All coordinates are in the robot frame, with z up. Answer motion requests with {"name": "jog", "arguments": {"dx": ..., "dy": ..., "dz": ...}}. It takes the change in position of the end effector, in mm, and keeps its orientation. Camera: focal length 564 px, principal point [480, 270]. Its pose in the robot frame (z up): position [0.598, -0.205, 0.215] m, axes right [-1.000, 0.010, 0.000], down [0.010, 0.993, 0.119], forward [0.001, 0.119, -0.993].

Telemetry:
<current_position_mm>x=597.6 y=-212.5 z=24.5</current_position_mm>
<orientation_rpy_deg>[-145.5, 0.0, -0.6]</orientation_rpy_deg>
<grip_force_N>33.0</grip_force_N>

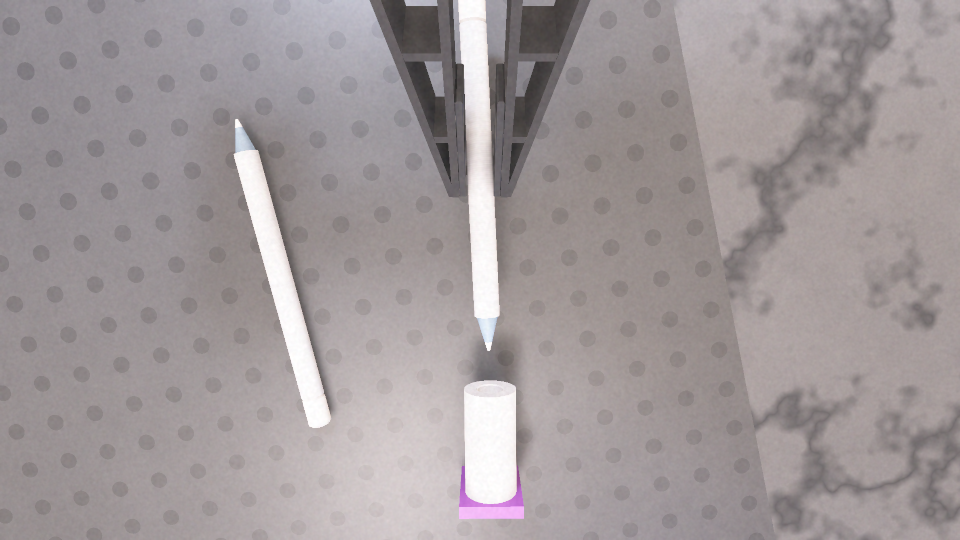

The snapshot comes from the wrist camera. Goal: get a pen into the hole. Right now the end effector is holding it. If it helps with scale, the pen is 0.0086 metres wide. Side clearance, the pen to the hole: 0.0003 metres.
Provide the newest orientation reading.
[-145.5, 0.0, -0.6]

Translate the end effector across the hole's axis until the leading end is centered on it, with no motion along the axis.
{"name": "jog", "arguments": {"dx": -0.4, "dy": 0.0, "dz": -6.5}}

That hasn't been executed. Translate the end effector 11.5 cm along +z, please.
{"name": "jog", "arguments": {"dx": 0.0, "dy": 0.0, "dz": 115.0}}
